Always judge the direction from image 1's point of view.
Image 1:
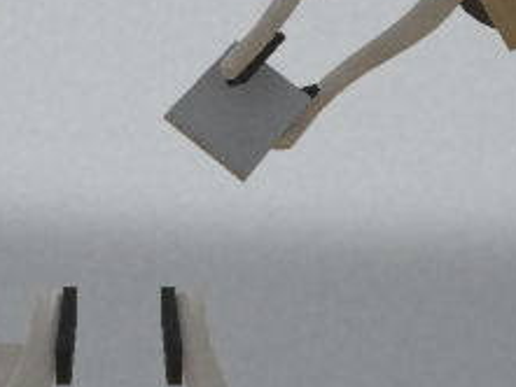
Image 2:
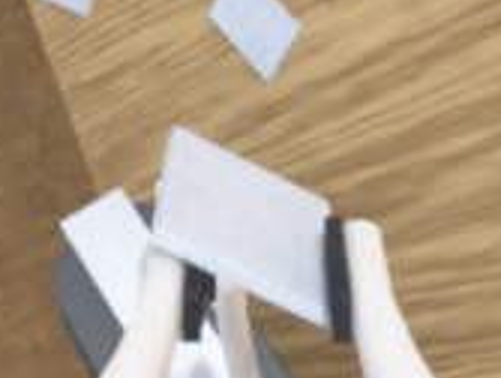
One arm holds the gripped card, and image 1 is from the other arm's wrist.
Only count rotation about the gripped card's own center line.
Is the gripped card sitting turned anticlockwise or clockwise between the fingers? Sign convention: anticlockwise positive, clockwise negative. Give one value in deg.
28
